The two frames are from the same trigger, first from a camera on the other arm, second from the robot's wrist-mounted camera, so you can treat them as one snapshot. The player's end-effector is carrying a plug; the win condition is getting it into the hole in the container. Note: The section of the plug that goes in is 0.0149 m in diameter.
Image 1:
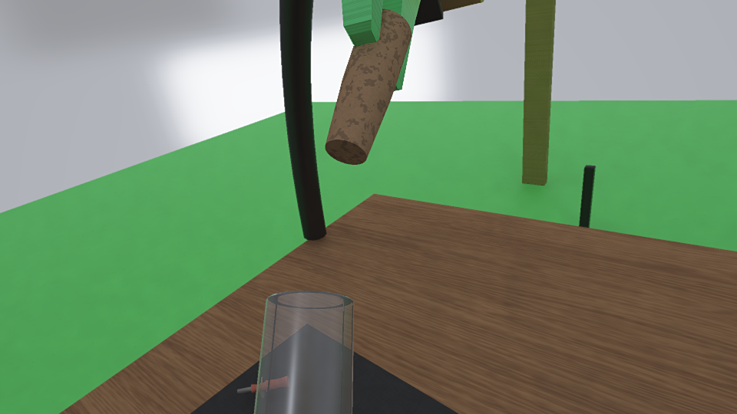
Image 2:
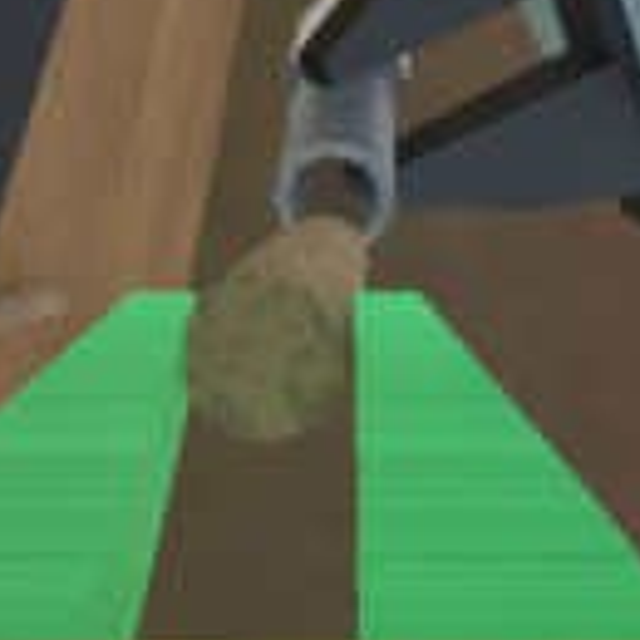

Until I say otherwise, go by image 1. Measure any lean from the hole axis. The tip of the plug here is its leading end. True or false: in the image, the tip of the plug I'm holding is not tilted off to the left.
False
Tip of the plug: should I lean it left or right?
Right.
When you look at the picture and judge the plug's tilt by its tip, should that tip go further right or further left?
The tip should go further right.
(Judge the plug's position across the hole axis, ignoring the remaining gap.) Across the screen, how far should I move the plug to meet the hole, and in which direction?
7 mm to the left
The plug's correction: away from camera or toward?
Away from the camera.
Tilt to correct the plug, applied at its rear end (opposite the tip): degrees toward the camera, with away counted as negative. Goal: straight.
-2°
